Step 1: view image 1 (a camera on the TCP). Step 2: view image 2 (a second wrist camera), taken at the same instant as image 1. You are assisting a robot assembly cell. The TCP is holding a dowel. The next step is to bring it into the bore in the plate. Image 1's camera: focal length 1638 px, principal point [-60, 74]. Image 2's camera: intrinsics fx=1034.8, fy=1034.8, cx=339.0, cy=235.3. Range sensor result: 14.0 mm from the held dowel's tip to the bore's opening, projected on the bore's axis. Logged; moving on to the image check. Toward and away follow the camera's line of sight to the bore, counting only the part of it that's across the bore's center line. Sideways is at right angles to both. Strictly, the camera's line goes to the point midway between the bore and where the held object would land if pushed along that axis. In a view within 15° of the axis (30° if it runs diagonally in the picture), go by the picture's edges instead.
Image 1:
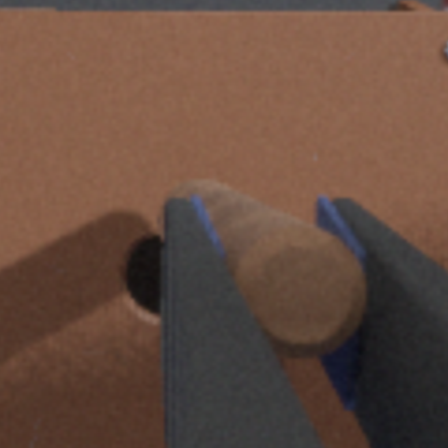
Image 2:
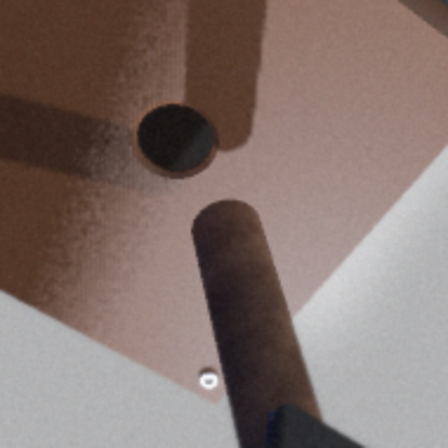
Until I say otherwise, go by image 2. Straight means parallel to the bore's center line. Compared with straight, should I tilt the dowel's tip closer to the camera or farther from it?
Farther from the camera.

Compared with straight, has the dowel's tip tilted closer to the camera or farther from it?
Closer to the camera.

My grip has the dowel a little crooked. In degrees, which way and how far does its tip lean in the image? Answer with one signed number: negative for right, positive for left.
11°

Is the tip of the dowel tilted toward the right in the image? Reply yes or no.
no

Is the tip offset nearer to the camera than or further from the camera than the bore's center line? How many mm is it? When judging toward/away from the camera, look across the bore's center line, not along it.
8.1 mm further
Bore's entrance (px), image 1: [170, 277]
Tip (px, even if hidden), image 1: [199, 220]
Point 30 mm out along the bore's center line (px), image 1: [197, 344]
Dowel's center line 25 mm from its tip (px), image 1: [219, 235]
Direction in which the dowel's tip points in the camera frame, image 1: [0.05, 0.01, 1.00]
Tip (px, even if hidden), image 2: [224, 223]
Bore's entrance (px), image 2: [174, 140]
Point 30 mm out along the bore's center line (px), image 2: [160, 223]
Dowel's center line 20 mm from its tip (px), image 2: [243, 293]
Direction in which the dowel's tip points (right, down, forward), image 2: [-0.24, -0.58, 0.78]
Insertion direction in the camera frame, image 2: [-0.06, -0.52, 0.85]
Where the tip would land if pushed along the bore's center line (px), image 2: [227, 185]
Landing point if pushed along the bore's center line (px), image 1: [186, 195]
